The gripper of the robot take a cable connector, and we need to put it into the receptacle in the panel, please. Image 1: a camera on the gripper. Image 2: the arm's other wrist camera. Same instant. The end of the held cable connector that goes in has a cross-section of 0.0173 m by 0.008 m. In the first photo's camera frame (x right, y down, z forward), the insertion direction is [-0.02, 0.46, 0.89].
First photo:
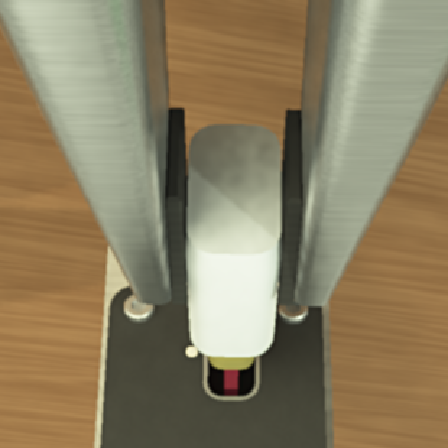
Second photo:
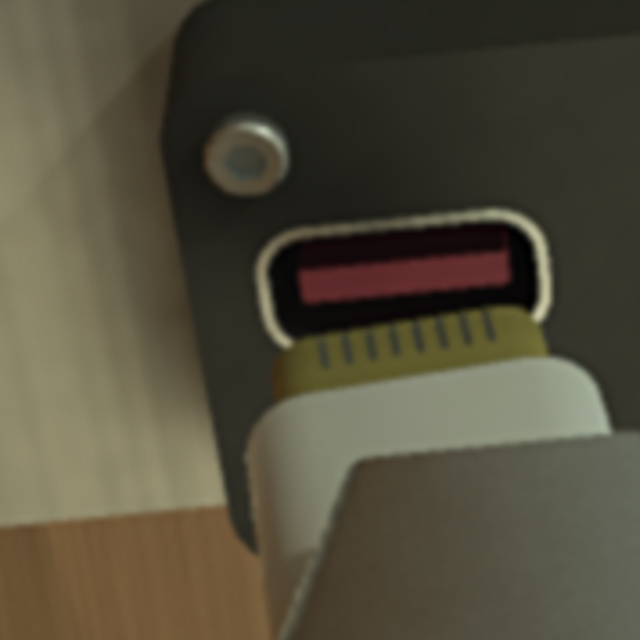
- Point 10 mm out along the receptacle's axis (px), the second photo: (404, 366)

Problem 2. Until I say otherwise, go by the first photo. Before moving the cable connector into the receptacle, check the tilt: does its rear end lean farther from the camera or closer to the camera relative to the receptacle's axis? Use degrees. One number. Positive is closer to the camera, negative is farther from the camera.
6.8

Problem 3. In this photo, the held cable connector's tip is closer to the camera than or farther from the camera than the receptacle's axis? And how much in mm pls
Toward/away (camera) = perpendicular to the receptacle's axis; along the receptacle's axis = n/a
0.3 mm closer
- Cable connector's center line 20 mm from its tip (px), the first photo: (232, 270)
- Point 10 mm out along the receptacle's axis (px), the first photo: (231, 324)
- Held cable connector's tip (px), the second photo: (409, 374)
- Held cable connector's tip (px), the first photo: (231, 323)
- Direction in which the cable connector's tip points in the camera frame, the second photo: [-0.17, -0.53, 0.83]

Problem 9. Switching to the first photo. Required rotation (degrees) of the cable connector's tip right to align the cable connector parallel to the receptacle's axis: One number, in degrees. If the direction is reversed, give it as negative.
0.3
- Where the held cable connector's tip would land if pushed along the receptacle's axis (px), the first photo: (231, 354)
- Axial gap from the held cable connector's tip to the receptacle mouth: 10.9 mm
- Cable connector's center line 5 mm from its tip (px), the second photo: (419, 417)
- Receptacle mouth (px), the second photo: (404, 283)
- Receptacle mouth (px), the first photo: (231, 352)

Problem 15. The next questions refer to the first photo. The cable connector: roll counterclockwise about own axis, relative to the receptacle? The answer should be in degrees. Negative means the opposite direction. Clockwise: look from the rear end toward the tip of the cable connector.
0.0
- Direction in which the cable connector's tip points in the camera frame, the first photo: [-0.02, 0.35, 0.94]
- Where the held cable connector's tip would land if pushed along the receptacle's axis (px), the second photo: (409, 283)

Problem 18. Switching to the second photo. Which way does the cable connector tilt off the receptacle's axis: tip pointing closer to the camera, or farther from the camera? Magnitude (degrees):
1.1 deg farther
